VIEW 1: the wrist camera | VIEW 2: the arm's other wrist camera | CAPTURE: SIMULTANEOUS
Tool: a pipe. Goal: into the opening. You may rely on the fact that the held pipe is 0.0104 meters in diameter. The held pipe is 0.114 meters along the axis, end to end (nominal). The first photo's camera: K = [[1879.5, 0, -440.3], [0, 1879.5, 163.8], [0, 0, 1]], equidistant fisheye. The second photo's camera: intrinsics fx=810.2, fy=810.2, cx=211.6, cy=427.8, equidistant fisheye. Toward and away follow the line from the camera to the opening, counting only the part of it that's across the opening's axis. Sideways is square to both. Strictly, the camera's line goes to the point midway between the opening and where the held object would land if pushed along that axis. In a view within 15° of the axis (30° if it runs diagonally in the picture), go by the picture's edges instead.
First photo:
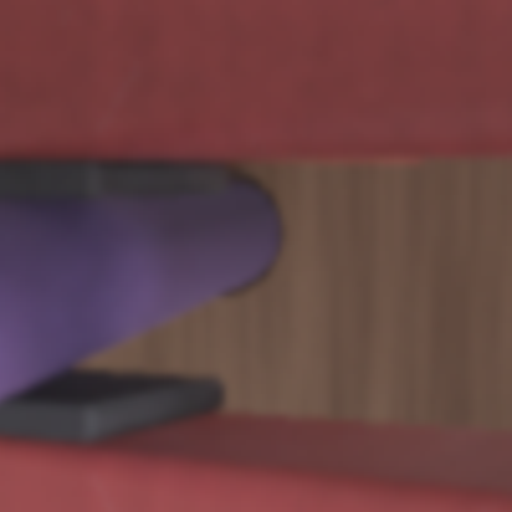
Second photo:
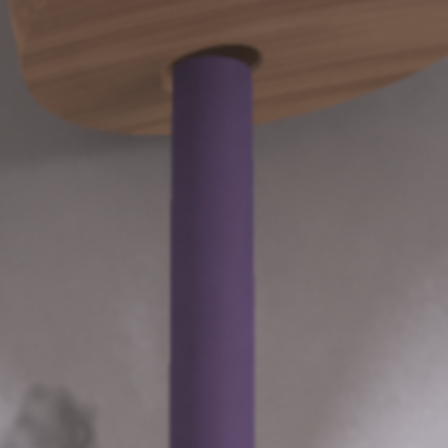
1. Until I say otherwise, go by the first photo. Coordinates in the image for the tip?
(229, 232)
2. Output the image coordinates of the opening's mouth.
(215, 230)
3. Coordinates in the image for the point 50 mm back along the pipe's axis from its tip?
(142, 255)
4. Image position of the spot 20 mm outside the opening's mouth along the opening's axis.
(183, 290)
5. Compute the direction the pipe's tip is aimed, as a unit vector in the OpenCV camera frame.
[0.47, 0.00, 0.88]
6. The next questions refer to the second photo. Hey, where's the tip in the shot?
(212, 73)
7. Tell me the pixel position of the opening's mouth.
(210, 69)
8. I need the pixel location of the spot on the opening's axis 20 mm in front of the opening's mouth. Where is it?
(248, 206)
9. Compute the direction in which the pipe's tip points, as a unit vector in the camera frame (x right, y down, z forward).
[0.00, -1.00, 0.01]
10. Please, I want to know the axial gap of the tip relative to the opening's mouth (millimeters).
1 mm
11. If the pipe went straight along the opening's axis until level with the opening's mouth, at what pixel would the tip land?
(209, 64)
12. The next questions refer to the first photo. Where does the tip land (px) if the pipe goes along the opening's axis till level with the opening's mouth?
(231, 229)
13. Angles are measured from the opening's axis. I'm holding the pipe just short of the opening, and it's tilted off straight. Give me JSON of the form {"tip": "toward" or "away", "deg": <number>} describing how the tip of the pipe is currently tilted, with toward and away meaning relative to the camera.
{"tip": "away", "deg": 12.5}
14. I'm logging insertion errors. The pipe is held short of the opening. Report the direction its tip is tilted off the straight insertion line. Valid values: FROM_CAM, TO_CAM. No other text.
FROM_CAM
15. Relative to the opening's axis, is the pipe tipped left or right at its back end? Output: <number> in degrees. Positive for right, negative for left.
-6.1
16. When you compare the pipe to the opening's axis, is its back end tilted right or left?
left
